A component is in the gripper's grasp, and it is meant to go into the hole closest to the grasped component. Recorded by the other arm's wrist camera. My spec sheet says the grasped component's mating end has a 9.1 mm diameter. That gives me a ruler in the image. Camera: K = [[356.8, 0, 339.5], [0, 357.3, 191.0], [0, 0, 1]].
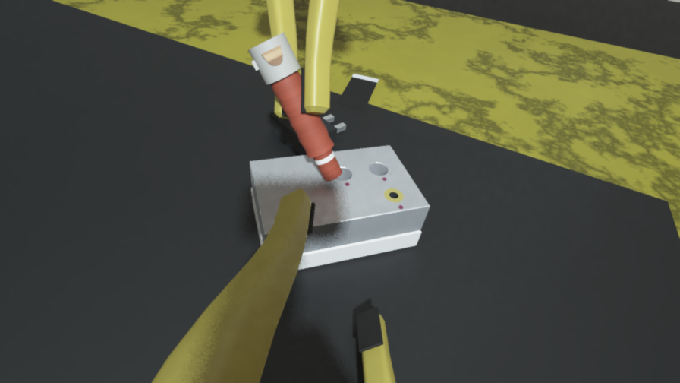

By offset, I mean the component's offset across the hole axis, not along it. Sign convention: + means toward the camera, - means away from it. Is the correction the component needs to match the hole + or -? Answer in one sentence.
The correction is -.
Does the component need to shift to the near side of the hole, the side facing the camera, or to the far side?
far
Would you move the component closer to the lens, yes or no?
No
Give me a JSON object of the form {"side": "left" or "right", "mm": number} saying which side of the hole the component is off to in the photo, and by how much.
{"side": "left", "mm": 3.9}
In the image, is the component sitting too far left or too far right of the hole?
Left
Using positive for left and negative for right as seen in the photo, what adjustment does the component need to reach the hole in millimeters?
-3.9 mm
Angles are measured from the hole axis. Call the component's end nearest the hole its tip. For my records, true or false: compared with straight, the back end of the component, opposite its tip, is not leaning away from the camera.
False
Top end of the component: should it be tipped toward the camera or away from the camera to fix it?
toward
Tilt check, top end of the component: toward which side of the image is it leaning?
Left
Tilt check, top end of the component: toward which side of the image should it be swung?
Right
